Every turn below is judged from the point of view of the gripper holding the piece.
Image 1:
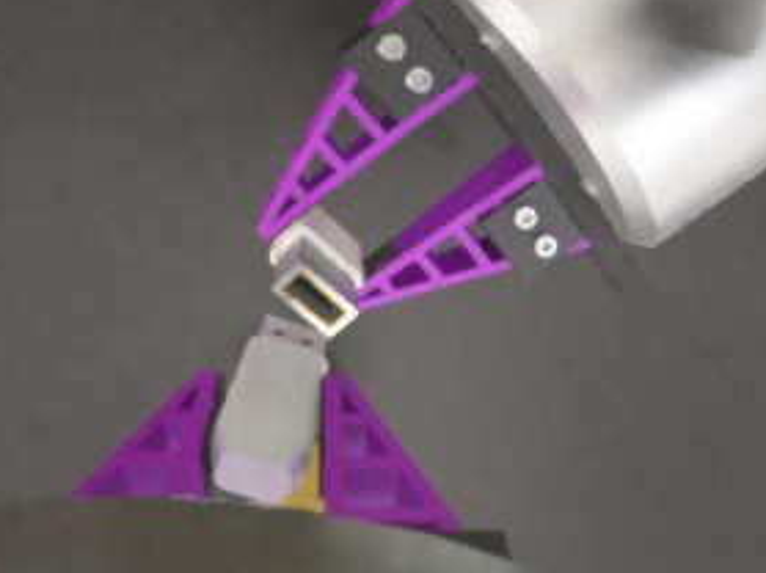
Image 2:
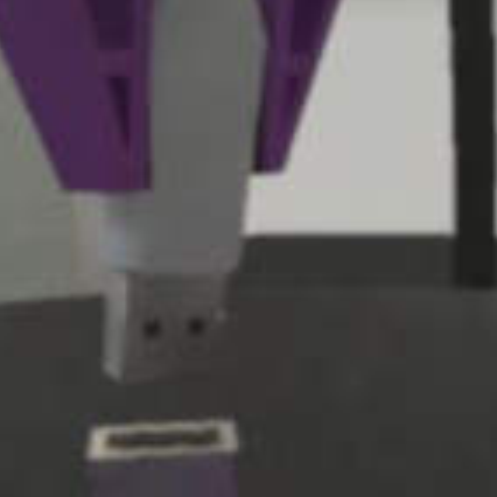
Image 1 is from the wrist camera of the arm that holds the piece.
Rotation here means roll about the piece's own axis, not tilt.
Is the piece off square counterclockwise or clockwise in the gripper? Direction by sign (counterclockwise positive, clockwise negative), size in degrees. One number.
-17
